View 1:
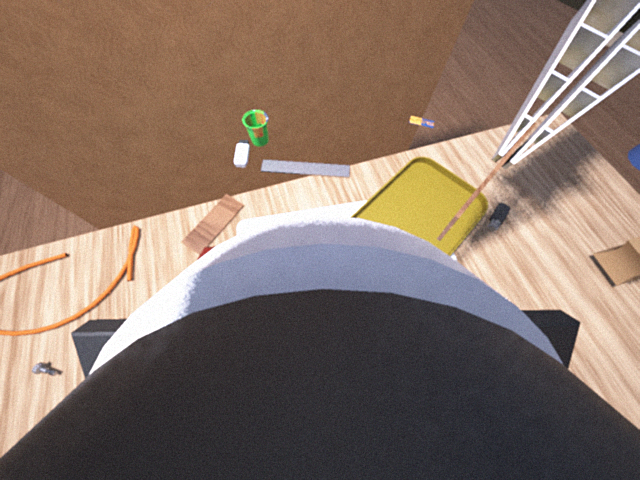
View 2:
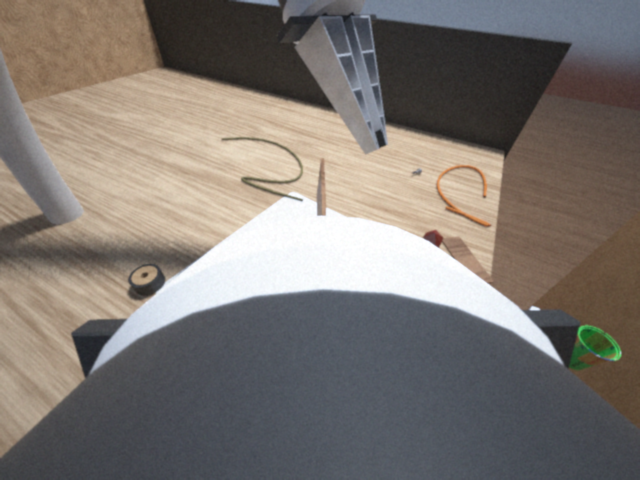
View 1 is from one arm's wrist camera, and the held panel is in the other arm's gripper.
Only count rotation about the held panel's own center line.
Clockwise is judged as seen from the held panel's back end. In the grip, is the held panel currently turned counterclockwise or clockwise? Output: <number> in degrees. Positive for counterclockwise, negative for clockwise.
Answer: -7

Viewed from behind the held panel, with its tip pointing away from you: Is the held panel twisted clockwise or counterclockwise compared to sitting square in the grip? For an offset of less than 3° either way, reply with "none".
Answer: clockwise

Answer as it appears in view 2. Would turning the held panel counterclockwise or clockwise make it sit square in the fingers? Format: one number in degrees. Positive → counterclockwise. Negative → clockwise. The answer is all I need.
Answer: +7

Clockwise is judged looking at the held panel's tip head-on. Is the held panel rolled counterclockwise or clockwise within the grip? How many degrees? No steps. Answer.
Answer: 7° counterclockwise
